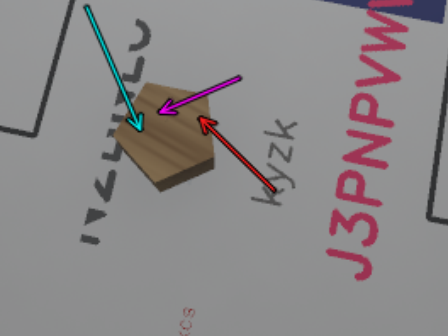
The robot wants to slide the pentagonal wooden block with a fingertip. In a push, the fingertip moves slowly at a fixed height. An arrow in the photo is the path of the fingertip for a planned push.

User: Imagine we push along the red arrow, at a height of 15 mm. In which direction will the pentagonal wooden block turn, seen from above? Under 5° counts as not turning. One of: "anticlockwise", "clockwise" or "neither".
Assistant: anticlockwise
